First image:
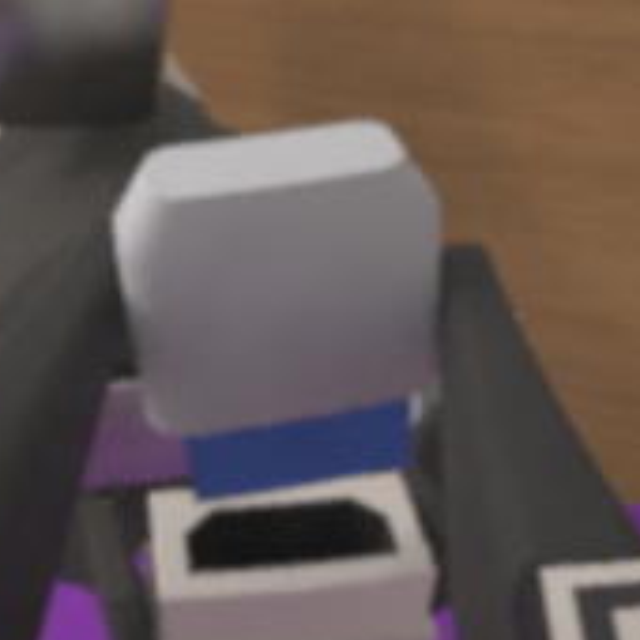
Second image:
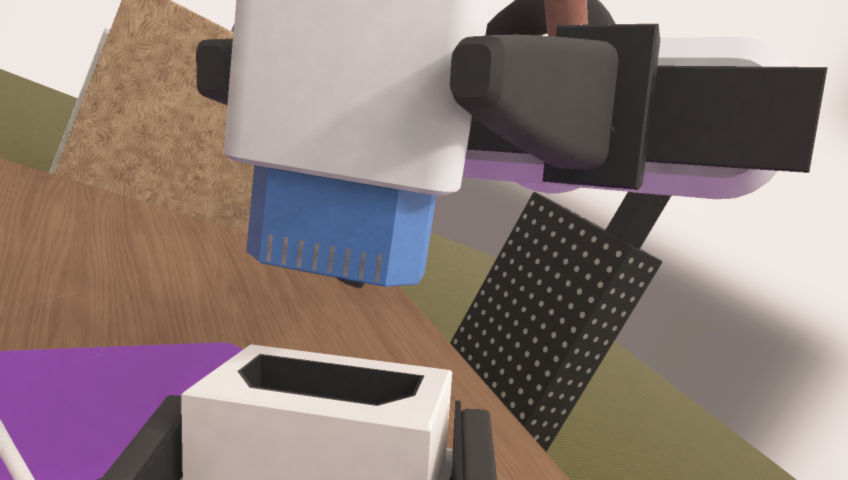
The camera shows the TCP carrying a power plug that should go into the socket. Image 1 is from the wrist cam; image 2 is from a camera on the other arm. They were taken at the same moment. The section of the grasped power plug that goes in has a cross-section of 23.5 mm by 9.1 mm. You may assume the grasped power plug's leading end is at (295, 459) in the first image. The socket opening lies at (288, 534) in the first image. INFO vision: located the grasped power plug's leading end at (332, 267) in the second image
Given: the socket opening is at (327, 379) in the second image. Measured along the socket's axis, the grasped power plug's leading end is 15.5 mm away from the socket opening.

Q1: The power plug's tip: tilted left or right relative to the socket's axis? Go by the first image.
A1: Right
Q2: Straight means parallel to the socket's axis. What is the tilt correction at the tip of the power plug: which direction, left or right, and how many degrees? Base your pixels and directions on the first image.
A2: Left, 5°
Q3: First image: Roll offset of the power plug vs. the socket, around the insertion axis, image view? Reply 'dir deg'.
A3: ccw 2
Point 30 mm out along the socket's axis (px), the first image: (300, 363)
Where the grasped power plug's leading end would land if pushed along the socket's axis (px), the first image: (289, 539)
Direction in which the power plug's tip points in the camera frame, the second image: [-0.15, 0.97, 0.19]
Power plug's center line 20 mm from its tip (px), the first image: (285, 331)
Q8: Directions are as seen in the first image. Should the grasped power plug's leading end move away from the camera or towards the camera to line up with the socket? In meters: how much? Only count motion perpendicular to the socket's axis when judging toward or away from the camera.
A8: 0.0009 m away
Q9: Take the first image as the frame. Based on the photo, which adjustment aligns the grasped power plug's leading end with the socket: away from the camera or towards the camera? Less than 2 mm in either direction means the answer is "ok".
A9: ok
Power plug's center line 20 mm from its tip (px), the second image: (351, 115)
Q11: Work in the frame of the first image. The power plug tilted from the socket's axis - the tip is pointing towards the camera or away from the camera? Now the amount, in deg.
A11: 1 degree away
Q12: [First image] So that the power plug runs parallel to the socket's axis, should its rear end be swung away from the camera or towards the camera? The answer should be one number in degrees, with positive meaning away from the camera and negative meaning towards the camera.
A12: 1
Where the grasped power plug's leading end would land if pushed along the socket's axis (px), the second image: (329, 376)
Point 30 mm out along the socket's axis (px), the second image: (333, 157)
